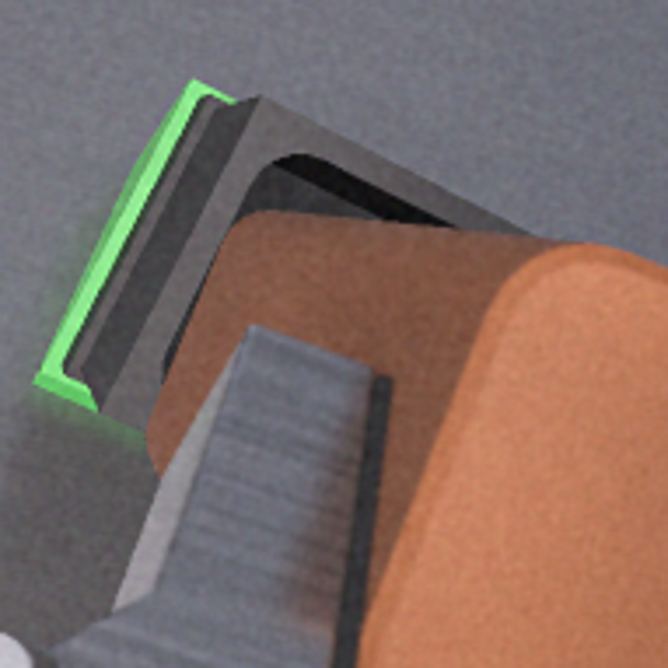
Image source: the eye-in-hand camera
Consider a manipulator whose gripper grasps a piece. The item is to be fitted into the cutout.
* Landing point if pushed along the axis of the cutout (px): (308, 372)
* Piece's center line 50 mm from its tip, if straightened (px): (393, 425)
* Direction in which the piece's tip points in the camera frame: [-0.32, 0.01, 0.95]
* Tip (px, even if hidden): (319, 378)
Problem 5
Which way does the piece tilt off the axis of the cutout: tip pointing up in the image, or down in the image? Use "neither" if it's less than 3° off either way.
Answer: neither
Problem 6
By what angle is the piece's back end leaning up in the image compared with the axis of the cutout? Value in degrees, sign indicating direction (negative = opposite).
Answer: 0
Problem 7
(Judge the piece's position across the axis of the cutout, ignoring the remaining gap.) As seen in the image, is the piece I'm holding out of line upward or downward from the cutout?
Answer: downward
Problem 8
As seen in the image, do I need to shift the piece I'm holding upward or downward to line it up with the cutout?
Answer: upward
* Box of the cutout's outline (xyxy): [142, 135, 522, 513]
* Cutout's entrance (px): (338, 326)
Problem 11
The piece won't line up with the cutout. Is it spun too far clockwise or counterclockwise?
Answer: It's spun 4° too far counterclockwise.
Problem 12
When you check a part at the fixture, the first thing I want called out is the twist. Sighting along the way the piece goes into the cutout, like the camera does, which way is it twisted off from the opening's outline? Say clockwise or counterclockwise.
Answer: counterclockwise
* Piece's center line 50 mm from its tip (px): (388, 422)
